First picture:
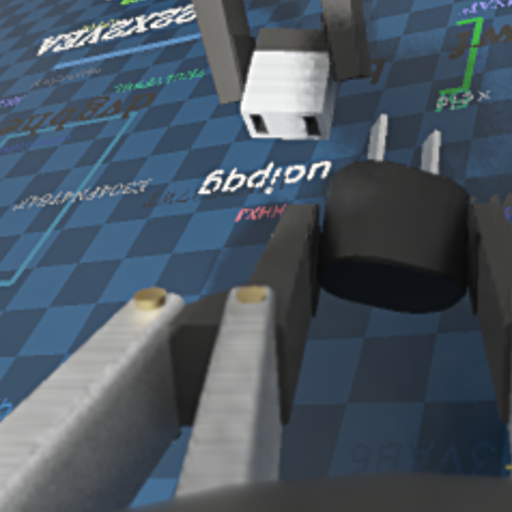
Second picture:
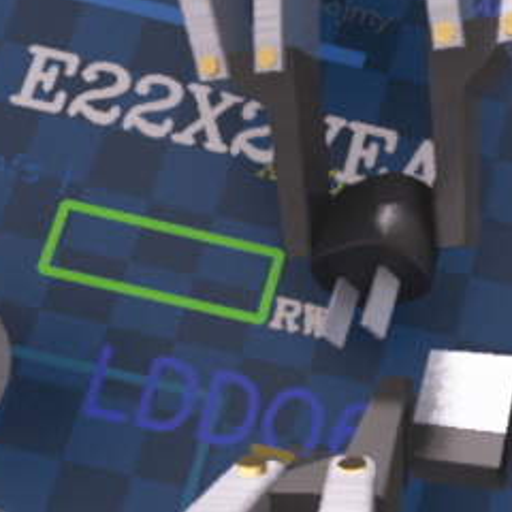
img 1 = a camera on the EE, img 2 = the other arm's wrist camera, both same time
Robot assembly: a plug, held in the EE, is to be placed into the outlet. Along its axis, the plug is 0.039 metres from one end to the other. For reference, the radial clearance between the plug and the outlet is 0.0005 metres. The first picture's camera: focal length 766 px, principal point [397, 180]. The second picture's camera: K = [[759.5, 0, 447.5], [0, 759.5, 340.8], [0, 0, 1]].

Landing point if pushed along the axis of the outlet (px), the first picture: [406, 119]
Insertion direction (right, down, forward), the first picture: [0.09, -0.86, 0.51]
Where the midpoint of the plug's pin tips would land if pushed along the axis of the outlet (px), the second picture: [347, 346]
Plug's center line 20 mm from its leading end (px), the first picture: [398, 206]
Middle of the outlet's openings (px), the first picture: [285, 125]

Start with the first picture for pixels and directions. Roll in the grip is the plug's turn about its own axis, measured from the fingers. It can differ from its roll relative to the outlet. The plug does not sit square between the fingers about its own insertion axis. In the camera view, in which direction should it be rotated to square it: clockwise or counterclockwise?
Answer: Counterclockwise

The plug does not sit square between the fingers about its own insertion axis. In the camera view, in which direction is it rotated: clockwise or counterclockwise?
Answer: Clockwise
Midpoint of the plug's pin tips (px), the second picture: [350, 337]
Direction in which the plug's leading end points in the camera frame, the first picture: [0.09, -0.86, 0.51]
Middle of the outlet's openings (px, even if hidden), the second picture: [476, 367]
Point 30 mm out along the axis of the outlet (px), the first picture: [262, 239]

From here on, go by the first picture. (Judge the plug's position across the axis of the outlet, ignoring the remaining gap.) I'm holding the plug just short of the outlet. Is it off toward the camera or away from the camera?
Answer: It's off toward the camera.

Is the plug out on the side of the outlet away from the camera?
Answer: No
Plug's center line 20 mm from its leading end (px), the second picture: [372, 267]
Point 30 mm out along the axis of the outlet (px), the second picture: [499, 260]

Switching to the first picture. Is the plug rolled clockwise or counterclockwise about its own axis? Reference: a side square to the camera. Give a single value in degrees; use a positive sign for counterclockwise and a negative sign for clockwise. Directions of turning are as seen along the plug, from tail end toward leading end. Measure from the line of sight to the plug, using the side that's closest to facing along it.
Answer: -19
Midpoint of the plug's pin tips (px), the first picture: [405, 129]

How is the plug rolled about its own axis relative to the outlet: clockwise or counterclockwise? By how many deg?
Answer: 26° clockwise

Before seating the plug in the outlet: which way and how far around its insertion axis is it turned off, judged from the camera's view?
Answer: clockwise 26°

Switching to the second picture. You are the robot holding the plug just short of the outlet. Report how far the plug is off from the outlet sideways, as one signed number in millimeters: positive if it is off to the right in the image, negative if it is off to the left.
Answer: -28.6 mm

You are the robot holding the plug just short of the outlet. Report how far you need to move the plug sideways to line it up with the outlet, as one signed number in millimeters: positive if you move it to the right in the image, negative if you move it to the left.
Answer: +28.6 mm
